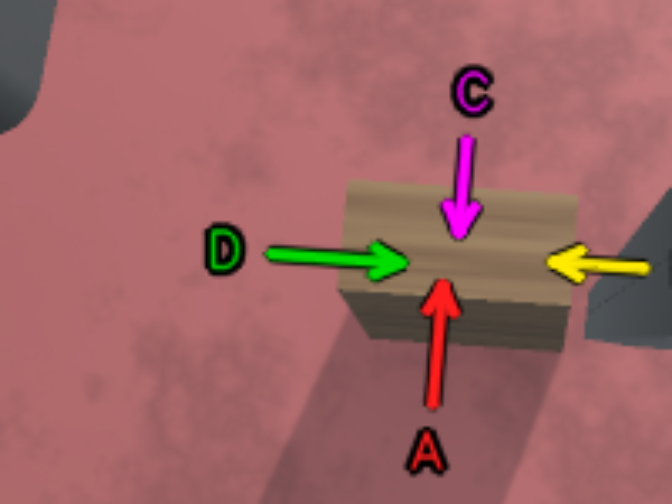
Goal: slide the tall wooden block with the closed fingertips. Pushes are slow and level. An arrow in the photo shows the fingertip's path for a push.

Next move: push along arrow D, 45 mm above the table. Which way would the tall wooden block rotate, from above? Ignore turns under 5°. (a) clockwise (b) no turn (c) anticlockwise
b

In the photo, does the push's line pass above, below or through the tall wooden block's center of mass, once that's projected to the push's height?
Through it

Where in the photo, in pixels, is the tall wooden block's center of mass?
[464, 273]

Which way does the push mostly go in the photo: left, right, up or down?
right

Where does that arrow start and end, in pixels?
From [271, 254] to [401, 263]
